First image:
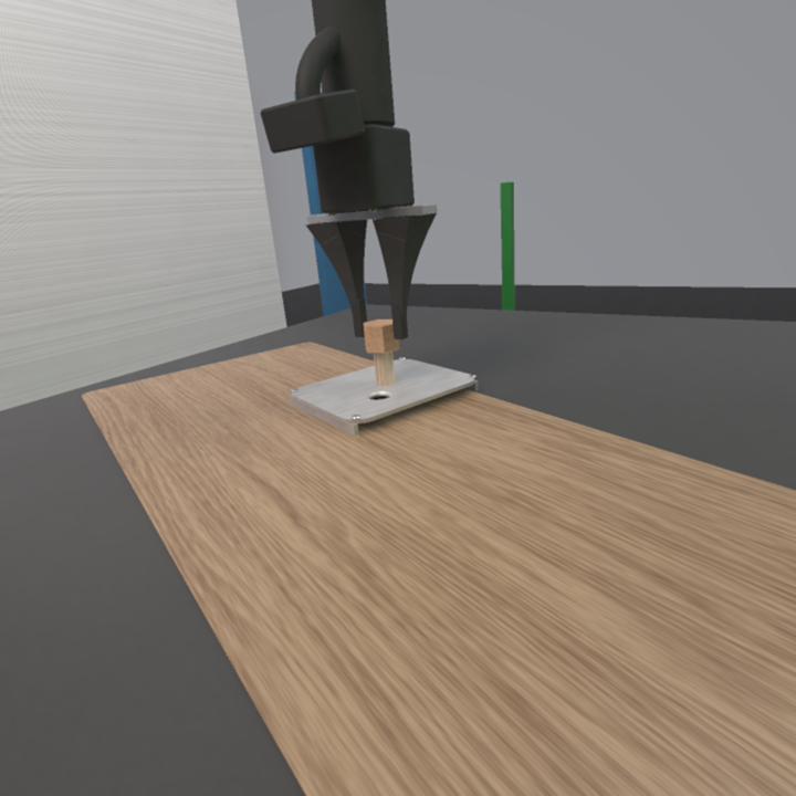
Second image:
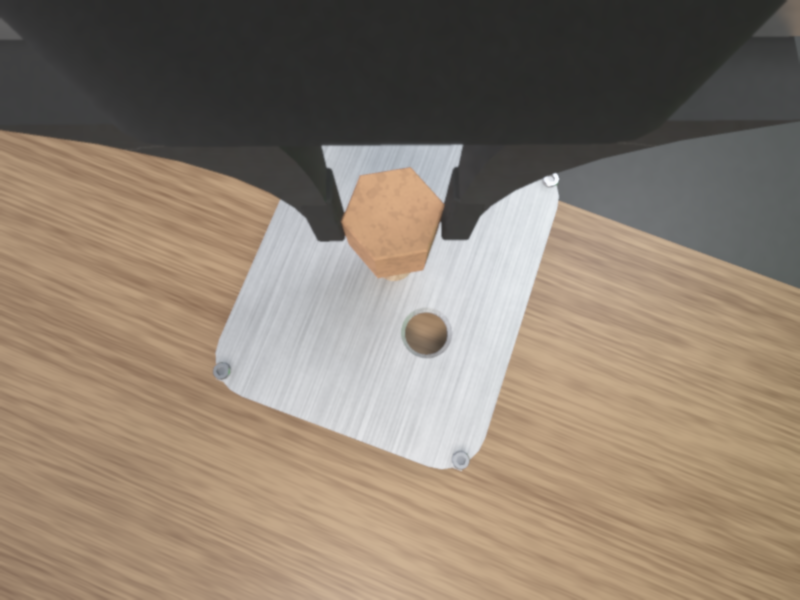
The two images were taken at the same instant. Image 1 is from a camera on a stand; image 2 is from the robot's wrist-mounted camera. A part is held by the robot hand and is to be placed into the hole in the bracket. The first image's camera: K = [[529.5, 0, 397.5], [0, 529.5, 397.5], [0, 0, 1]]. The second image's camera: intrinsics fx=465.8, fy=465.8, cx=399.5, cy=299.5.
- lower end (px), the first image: (385, 382)
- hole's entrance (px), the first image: (379, 395)
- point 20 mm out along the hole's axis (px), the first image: (376, 368)
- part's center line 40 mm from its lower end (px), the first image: (380, 330)
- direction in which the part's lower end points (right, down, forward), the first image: [0.09, 0.94, 0.33]
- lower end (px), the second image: (394, 261)
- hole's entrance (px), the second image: (426, 332)
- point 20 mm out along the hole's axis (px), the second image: (431, 324)
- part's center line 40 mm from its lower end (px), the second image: (393, 220)
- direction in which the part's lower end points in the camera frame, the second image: [-0.01, 0.19, 0.98]
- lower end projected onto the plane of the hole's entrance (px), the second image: (394, 261)
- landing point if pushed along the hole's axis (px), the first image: (385, 383)

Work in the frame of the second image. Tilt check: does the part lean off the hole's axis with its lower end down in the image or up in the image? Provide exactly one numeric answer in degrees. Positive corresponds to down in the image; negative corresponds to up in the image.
0

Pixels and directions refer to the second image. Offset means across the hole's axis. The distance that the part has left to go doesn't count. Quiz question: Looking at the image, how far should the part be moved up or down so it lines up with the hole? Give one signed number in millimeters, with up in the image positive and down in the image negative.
-25.4 mm

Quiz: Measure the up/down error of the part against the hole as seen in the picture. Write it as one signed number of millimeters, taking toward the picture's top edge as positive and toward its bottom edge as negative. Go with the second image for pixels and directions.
+25.4 mm

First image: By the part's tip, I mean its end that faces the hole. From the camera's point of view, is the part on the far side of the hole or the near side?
The far side

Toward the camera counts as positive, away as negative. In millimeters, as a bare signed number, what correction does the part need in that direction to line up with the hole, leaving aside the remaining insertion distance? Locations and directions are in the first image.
27.2
